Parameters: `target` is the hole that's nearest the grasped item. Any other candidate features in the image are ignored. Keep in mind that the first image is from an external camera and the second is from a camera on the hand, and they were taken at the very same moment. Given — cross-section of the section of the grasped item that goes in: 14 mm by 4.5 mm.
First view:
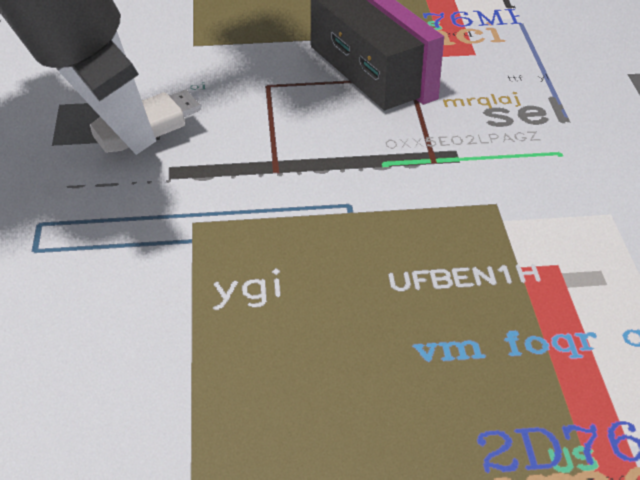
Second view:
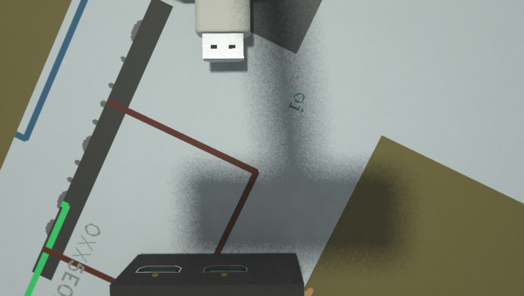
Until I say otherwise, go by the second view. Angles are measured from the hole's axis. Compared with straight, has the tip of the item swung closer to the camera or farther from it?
closer

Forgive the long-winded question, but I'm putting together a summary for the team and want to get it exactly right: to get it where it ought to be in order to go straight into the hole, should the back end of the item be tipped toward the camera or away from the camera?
Toward

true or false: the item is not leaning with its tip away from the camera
true

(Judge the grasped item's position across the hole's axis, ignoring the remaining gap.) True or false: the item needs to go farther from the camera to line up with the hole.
False

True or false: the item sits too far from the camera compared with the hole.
True

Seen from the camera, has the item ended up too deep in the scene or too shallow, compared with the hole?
Too deep
